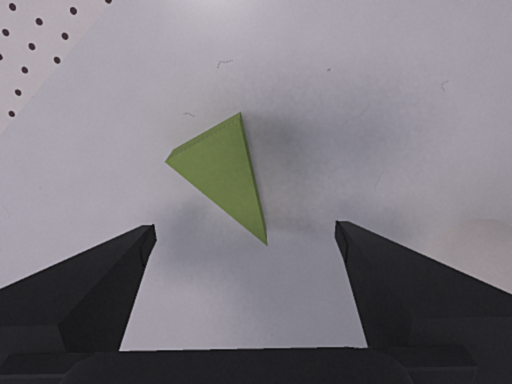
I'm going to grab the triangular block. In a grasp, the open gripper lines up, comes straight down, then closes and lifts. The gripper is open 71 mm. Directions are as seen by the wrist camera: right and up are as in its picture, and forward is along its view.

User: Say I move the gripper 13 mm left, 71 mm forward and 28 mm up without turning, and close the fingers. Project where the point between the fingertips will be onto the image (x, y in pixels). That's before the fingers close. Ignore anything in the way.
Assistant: [226, 169]

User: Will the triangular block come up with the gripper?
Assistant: Yes

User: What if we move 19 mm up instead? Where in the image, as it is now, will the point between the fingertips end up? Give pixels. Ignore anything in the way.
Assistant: [245, 182]

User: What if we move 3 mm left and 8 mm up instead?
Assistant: [236, 210]

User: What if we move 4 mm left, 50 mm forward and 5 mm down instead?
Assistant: [240, 229]

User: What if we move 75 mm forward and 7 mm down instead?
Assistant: [248, 228]

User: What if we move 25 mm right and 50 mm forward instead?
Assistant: [294, 220]

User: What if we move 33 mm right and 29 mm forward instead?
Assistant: [315, 223]

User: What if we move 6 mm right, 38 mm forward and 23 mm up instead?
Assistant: [258, 177]
